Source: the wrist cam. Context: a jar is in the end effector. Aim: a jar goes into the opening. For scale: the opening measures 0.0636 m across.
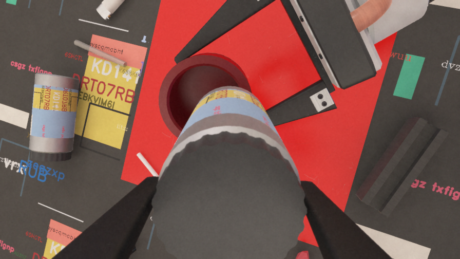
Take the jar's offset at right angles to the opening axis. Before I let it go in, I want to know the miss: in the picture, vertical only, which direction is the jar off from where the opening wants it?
Down

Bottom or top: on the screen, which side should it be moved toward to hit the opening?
top

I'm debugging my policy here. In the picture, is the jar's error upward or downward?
Downward

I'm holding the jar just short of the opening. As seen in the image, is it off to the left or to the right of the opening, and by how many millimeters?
To the right, 21 mm

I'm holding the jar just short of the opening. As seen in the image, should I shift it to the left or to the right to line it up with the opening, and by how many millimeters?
To the left, 21 mm

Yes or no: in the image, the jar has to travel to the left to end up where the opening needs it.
Yes
